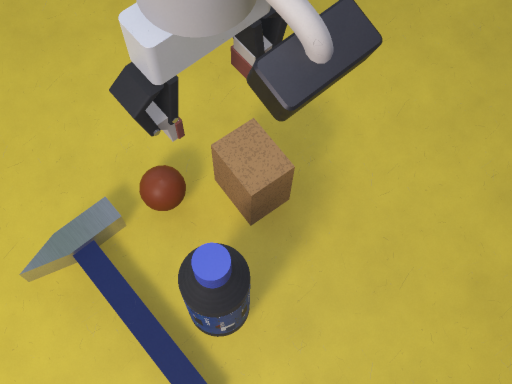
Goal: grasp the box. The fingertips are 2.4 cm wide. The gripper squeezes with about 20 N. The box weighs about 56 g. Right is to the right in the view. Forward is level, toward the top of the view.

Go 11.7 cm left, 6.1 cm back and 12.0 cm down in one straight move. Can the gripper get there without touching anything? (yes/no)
yes
